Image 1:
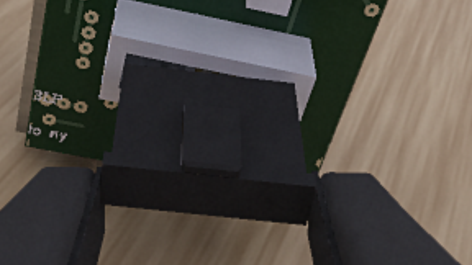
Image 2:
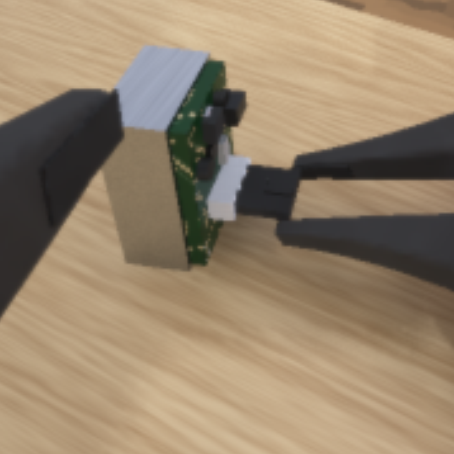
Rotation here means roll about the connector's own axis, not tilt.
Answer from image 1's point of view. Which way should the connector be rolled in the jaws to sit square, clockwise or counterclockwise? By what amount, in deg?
6.8 degrees counterclockwise
